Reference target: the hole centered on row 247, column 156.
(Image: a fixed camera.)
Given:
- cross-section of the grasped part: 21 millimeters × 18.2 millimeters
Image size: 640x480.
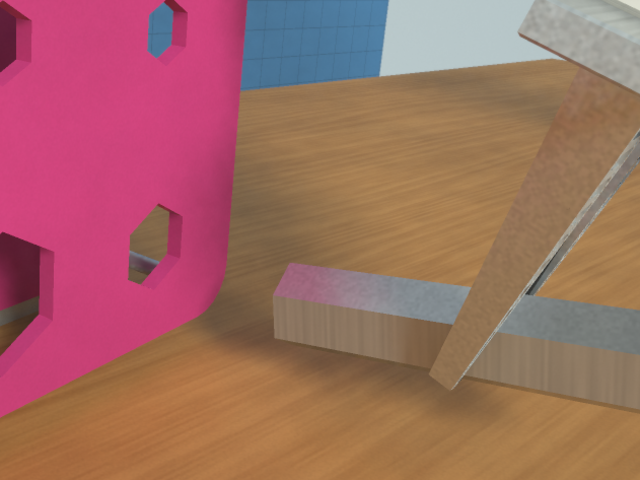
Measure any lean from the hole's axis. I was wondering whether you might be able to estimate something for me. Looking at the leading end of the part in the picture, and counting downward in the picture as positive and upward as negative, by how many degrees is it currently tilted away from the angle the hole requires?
+10°
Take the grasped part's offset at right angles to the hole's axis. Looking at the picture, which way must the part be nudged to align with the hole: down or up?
Up
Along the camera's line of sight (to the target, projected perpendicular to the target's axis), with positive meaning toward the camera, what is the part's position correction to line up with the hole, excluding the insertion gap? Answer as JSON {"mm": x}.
{"mm": 18}
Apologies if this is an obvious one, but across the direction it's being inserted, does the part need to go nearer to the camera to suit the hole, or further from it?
nearer
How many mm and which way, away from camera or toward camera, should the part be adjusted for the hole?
18 mm toward the camera.
